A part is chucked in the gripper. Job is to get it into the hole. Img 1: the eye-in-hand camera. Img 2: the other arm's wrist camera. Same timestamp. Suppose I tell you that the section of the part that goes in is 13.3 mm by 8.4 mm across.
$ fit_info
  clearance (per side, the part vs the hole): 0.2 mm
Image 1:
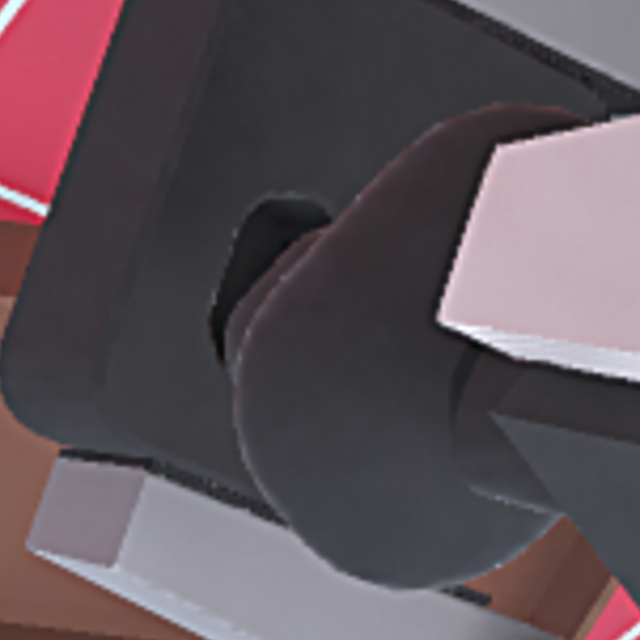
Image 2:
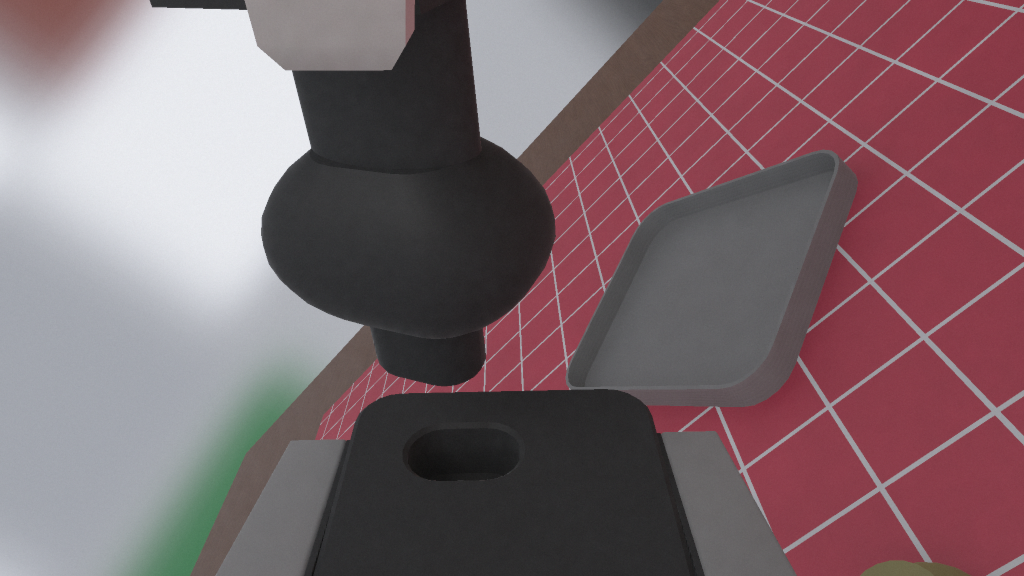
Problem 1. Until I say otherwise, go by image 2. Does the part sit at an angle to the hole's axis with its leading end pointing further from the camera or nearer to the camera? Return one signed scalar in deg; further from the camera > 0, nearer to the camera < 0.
+2
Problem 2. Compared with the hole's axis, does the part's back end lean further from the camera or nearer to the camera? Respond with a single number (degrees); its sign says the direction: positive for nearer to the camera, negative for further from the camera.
+2
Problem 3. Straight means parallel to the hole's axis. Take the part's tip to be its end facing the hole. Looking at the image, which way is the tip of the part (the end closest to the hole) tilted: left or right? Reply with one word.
right
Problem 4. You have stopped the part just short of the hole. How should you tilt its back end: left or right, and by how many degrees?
Right, 4°
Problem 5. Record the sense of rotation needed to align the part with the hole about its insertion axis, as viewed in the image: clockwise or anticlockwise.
anticlockwise
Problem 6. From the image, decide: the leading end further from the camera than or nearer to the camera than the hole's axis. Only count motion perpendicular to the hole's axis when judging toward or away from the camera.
further
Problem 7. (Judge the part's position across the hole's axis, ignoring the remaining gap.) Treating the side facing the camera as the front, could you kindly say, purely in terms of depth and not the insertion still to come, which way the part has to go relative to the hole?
Toward the front
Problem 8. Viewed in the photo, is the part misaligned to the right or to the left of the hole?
Left
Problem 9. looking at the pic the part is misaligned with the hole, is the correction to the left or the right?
to the right
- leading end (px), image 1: (299, 317)
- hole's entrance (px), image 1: (280, 288)
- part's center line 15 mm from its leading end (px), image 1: (439, 342)
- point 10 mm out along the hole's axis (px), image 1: (361, 291)
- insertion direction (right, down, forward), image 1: [-0.38, -0.06, 0.92]
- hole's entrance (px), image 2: (463, 450)
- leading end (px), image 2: (432, 359)
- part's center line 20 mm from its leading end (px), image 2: (404, 207)
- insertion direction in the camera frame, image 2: [0.01, 0.86, 0.51]
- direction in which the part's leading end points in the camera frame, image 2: [0.07, 0.83, 0.55]
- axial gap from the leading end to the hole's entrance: 10.6 mm
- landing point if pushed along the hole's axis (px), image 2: (438, 427)
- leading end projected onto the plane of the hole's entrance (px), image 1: (217, 313)
